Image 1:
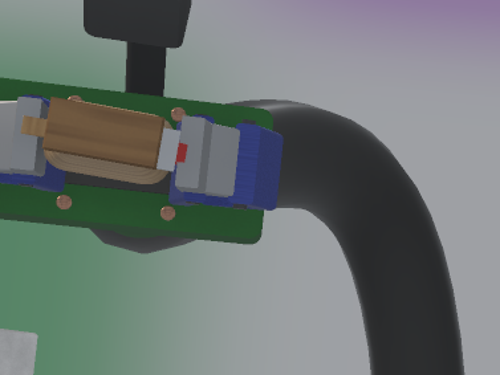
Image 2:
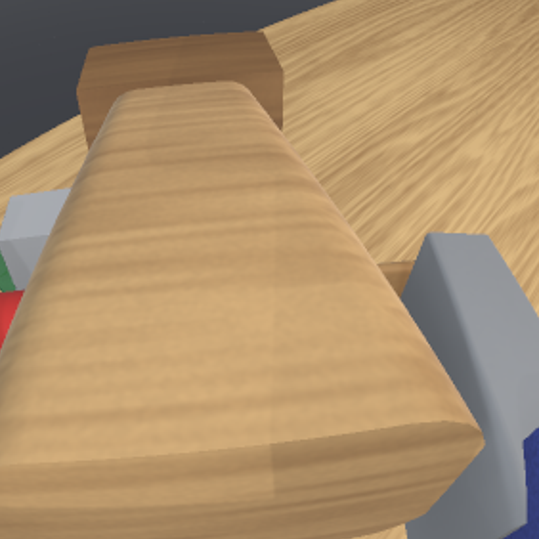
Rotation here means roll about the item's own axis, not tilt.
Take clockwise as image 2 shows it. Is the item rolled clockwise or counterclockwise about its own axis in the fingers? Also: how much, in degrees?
4° counterclockwise
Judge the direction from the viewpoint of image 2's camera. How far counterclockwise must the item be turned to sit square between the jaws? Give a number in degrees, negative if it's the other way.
-4
